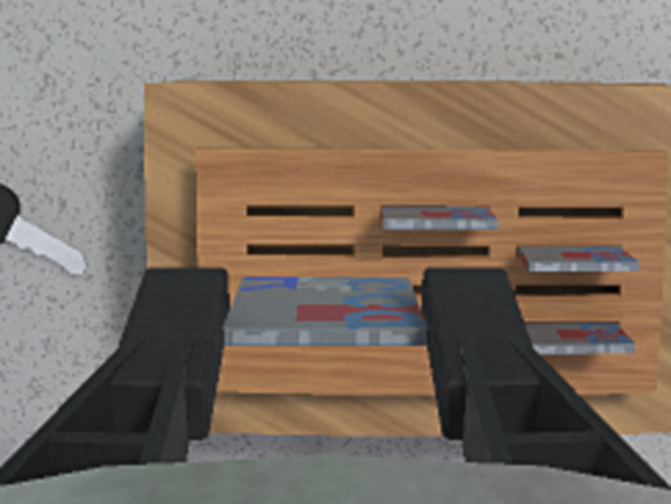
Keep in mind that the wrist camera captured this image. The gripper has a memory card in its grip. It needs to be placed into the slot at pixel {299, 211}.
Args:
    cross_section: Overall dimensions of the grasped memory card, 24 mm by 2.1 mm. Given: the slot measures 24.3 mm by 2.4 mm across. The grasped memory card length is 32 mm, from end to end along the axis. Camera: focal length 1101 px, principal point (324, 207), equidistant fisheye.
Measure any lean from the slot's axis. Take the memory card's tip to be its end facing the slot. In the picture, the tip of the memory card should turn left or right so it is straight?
right
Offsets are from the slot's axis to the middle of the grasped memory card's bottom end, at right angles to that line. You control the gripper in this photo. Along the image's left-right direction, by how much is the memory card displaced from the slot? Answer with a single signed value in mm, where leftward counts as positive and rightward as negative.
-10.3 mm
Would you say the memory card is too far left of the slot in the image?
No
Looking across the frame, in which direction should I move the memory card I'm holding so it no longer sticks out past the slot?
To the left.
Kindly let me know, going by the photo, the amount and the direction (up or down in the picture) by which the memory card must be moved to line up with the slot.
Down, 1.7 mm
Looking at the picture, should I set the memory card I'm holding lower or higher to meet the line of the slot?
lower
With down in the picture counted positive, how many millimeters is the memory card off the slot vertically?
-1.7 mm
